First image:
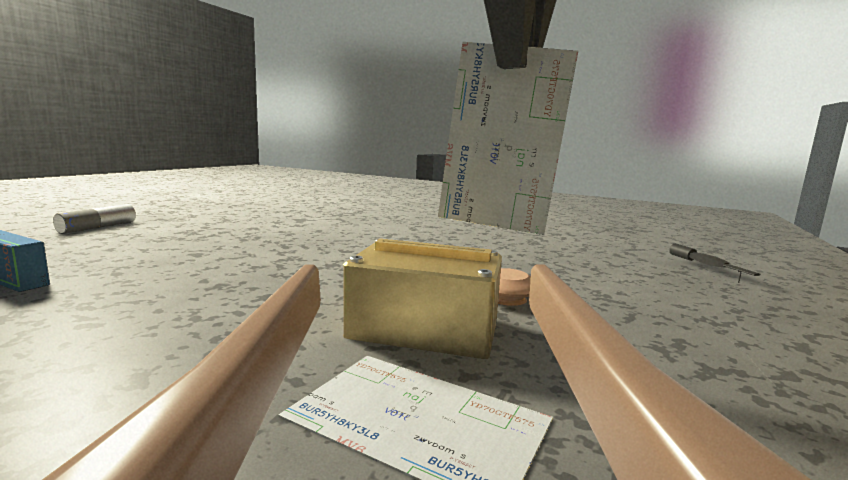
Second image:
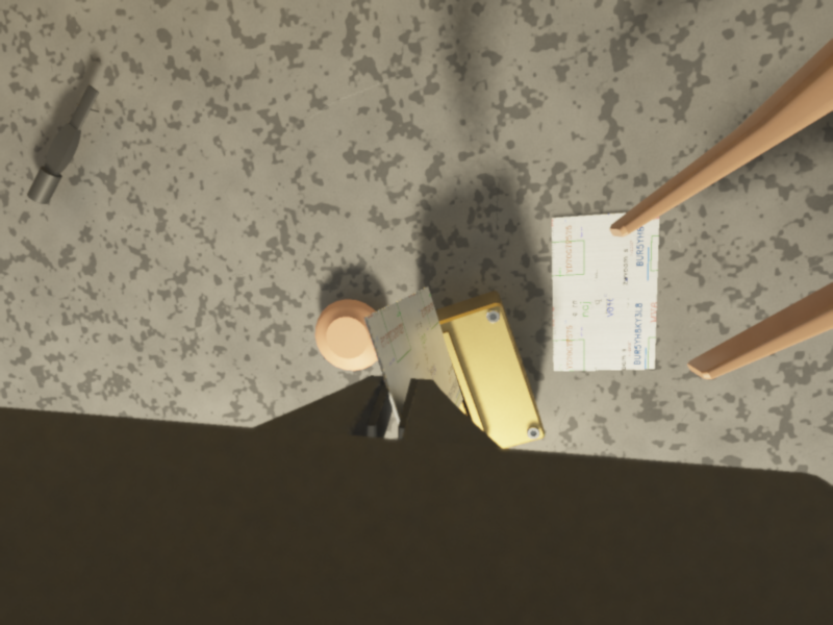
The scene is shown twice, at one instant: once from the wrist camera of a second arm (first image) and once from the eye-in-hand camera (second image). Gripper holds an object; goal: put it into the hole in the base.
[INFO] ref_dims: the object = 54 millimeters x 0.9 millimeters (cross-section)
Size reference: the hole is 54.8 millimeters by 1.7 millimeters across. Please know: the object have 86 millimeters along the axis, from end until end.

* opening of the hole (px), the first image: [432, 245]
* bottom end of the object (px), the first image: [489, 225]
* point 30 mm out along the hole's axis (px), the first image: [435, 189]
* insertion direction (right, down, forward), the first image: [-0.05, 0.97, 0.23]
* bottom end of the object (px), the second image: [444, 343]
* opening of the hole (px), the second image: [460, 392]
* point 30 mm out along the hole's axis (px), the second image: [457, 417]
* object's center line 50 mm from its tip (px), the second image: [421, 373]
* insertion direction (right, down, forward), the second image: [0.14, -0.20, 0.97]
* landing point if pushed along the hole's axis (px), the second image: [447, 335]
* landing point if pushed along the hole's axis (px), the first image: [487, 252]

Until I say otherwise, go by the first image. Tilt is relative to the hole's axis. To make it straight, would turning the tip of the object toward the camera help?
No

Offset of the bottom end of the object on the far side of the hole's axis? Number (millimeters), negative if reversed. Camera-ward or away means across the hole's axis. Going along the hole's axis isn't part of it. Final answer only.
-7.3

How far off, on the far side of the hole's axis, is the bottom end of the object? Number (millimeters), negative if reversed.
-7.3

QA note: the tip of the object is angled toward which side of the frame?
Left

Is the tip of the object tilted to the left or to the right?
The tip is tilted to the left.

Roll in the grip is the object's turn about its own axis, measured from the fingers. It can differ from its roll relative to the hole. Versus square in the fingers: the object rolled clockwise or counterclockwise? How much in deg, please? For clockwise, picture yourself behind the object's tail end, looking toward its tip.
counterclockwise, 21°

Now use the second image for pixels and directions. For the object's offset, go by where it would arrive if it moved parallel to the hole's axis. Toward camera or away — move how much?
27.2 mm away from the camera.

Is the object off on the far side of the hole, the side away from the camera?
No

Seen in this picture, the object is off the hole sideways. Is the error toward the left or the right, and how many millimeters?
Toward the left, 11.5 mm
